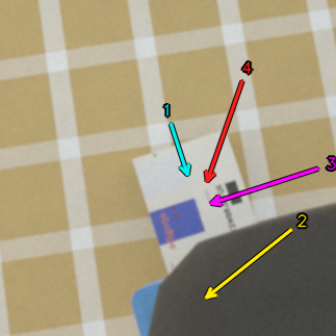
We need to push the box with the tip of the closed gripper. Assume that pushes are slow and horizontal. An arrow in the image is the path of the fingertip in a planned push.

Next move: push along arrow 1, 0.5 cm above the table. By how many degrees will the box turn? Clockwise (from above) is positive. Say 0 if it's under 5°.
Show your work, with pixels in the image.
The push goes from [171, 124] to [187, 174].
In the image, it goes mostly down.
The center of mass is at [199, 208].
The push's line passes through the center of mass.
Pushing down, through the center of mass, slides it with almost no turn.
Answer: 0
